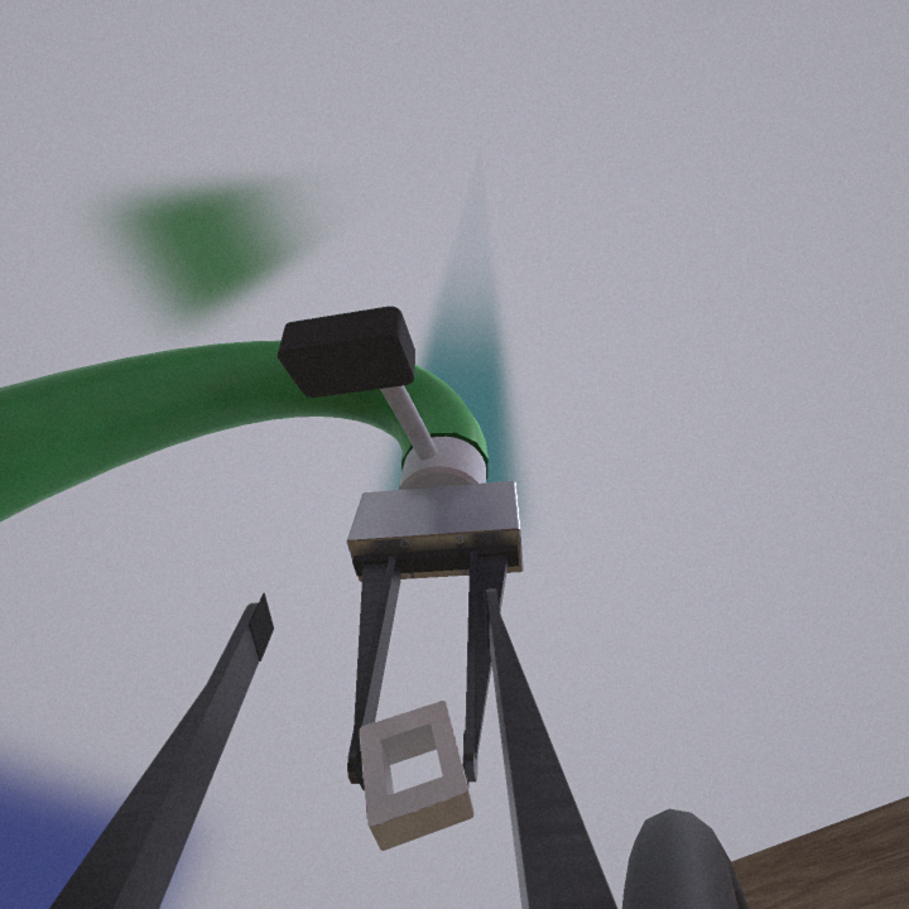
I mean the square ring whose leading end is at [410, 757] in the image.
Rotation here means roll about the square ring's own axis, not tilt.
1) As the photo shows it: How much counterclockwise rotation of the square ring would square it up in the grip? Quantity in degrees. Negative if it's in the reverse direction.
-17

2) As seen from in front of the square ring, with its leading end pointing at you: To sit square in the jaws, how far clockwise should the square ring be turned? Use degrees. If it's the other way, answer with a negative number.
17
